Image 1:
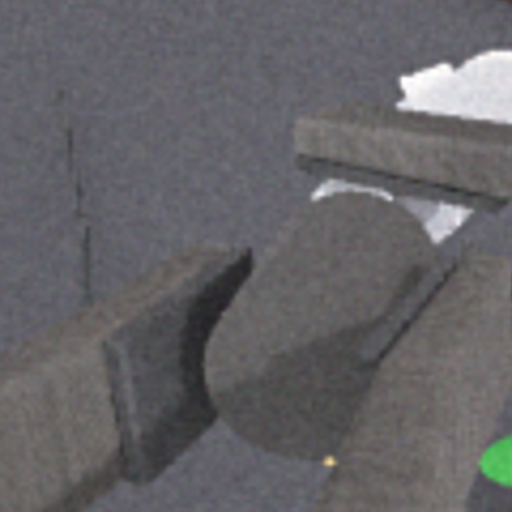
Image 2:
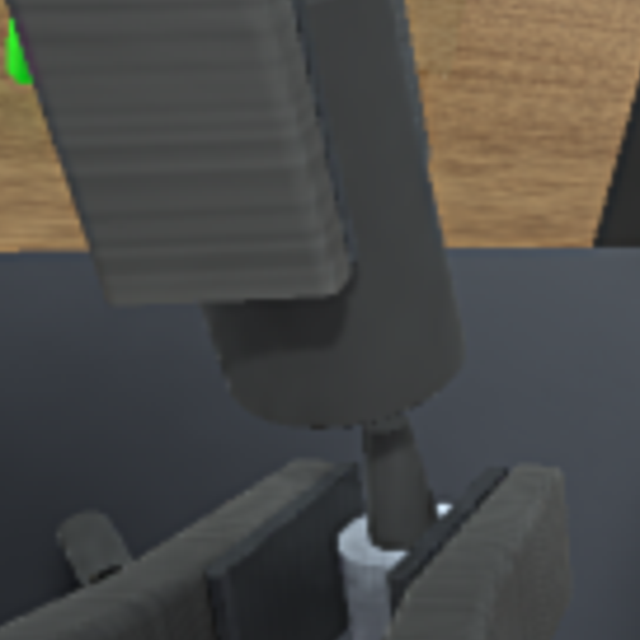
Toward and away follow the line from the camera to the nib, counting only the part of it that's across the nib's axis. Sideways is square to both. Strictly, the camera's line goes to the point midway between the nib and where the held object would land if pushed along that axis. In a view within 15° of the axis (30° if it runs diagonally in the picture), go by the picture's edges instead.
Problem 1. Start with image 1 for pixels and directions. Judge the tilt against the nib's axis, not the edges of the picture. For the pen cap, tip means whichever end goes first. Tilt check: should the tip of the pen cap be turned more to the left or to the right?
right
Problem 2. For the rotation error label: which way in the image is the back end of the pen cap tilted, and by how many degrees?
Right, 11°
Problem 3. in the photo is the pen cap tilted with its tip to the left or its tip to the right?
left
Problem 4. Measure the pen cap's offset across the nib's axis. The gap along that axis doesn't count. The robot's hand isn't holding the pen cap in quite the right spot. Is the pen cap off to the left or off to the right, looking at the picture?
It's off to the right.
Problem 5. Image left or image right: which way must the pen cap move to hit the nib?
Image left
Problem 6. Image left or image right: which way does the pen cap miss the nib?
Image right
